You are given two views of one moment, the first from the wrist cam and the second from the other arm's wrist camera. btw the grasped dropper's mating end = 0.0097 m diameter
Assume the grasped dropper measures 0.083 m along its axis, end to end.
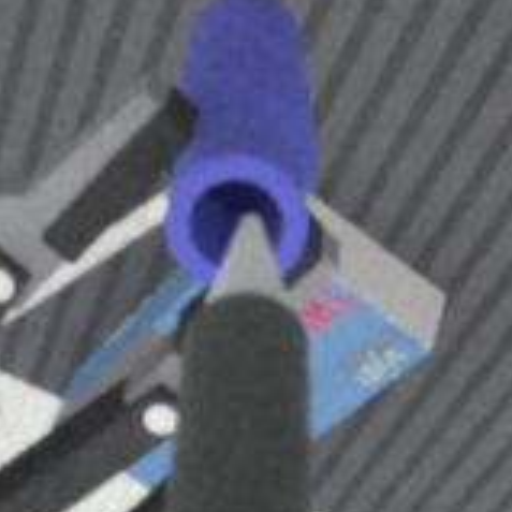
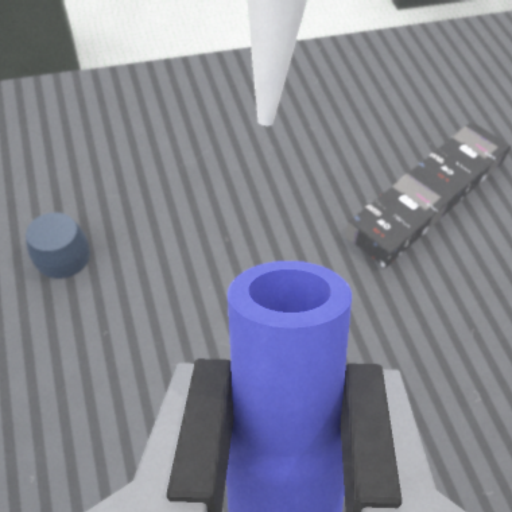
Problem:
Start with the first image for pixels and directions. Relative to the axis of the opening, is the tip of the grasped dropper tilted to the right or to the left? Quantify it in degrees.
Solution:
right, 0.1°
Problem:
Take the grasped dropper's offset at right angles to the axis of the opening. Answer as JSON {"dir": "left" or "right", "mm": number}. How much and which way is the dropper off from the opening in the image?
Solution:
{"dir": "right", "mm": 1.7}
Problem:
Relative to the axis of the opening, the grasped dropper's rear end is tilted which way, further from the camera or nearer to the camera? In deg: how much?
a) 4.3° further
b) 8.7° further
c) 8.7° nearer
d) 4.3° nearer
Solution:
b
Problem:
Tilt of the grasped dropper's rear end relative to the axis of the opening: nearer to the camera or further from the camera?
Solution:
further
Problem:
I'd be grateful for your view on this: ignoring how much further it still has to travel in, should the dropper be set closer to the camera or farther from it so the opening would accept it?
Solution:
farther
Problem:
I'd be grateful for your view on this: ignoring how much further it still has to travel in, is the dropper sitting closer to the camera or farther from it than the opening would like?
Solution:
closer
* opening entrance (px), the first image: [236, 225]
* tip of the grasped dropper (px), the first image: [251, 223]
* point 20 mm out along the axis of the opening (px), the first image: [232, 287]
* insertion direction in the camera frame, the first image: [-0.01, -0.48, 0.88]
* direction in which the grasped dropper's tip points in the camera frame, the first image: [0.00, -0.61, 0.79]
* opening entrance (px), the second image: [289, 289]
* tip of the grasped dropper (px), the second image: [265, 122]
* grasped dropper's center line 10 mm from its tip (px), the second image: [272, 40]
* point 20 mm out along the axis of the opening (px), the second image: [292, 147]
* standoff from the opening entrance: 20.9 mm
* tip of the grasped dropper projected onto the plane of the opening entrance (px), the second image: [266, 265]
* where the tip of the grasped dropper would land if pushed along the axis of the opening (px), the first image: [252, 164]
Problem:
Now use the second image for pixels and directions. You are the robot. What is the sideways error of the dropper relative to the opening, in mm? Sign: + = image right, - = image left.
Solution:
-3.4 mm
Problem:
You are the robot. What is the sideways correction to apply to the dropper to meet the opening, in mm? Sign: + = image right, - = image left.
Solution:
+3.4 mm
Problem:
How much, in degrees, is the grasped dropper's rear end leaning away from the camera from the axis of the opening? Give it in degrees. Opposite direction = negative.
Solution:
-6.9
